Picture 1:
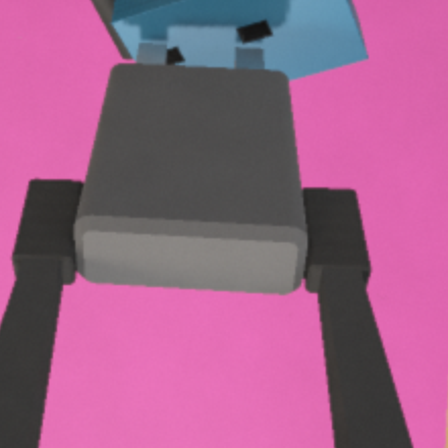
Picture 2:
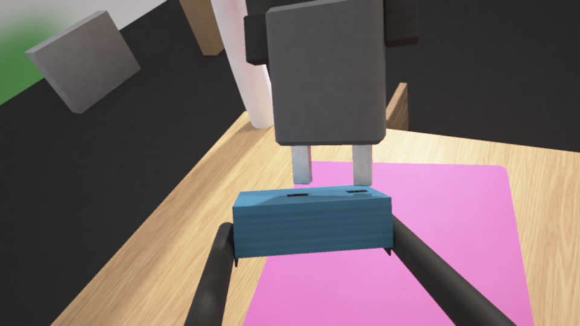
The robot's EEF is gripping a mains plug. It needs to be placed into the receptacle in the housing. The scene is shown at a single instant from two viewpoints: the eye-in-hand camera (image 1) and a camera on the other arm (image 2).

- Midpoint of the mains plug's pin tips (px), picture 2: (332, 184)
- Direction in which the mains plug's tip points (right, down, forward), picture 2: [0.07, 0.98, 0.20]
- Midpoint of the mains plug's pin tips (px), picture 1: (200, 51)
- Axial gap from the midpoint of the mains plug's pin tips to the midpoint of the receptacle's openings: 3.4 mm
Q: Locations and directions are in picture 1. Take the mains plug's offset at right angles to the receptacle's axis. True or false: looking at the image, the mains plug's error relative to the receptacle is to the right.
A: False
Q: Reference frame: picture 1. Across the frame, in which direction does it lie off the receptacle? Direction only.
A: left
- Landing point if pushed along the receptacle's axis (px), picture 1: (200, 41)
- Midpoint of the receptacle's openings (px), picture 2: (327, 193)
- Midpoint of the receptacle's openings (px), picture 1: (210, 45)
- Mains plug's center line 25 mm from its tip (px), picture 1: (196, 121)
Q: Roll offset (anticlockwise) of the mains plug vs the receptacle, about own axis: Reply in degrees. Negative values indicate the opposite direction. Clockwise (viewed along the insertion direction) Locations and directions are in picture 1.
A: -24
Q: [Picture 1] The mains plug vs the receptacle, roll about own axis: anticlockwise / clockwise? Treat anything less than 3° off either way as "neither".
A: Clockwise
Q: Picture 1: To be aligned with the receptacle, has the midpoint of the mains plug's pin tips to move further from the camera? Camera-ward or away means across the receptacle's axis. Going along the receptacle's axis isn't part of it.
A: Yes
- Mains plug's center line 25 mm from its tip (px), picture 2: (329, 114)
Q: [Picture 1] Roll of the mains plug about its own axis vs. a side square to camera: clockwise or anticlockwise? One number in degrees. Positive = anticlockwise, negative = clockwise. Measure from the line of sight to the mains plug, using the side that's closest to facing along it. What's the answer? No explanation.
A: 1
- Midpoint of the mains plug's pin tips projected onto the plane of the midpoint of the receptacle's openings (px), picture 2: (332, 193)
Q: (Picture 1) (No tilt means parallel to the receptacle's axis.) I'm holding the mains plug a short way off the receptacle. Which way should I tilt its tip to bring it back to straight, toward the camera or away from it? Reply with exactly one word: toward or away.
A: toward
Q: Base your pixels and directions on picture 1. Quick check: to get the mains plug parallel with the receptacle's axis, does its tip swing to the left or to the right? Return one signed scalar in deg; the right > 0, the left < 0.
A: -1
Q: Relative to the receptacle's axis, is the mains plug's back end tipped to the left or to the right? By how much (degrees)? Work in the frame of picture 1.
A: Left, 1°
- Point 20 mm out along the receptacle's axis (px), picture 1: (210, 107)
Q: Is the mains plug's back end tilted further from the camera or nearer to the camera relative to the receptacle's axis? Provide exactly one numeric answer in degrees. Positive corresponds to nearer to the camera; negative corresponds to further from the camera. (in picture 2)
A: 8
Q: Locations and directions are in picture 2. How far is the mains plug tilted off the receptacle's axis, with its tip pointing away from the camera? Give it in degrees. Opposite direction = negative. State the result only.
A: 8
